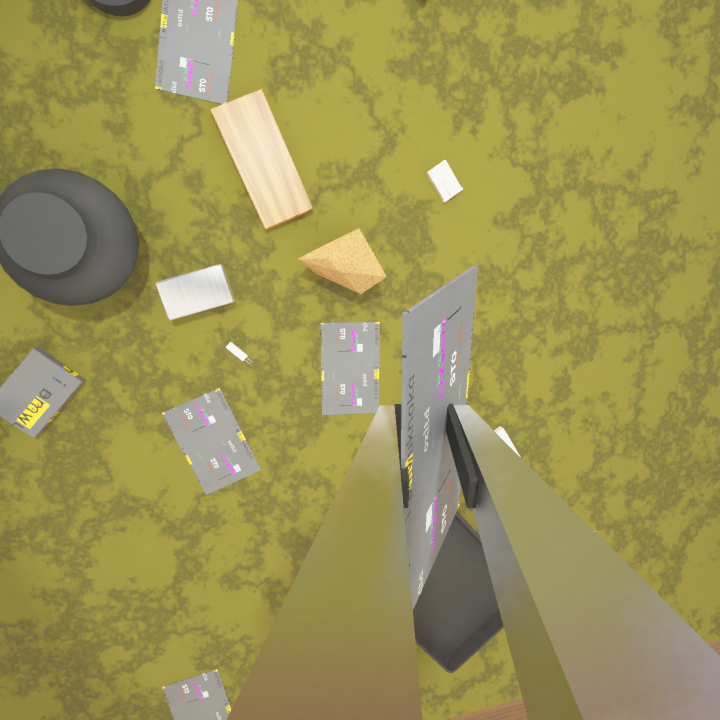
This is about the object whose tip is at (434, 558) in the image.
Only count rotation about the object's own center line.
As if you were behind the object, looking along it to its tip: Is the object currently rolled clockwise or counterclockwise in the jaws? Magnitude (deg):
Clockwise, 25 degrees
